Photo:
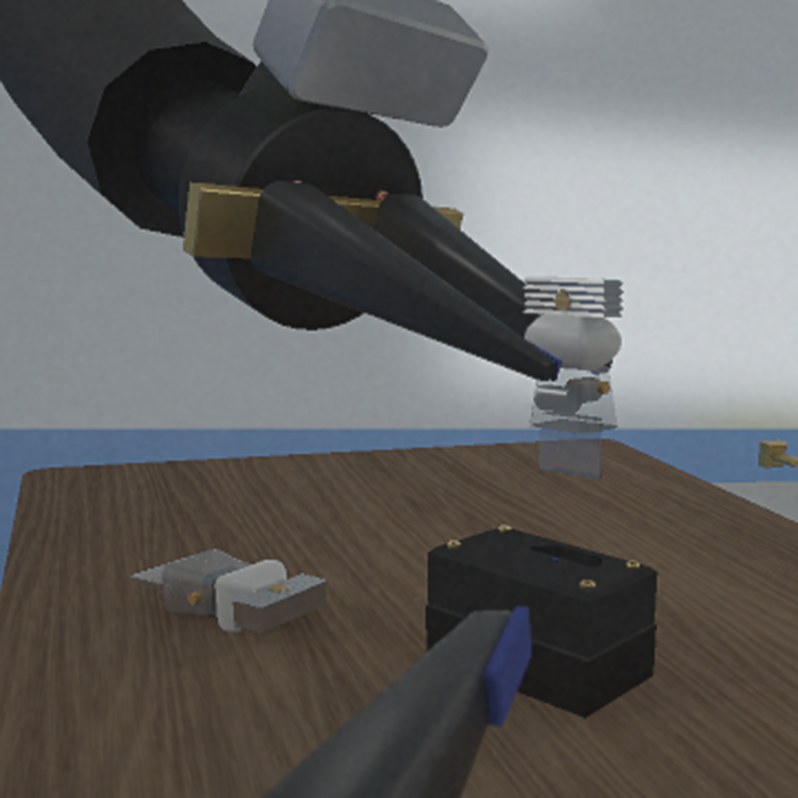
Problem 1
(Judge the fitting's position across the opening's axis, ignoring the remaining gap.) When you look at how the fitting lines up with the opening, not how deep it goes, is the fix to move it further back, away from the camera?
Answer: No
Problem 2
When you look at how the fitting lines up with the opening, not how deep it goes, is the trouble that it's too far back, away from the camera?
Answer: Yes
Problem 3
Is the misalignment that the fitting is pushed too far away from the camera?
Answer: Yes
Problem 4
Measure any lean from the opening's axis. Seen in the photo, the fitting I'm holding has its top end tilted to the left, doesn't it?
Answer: Yes
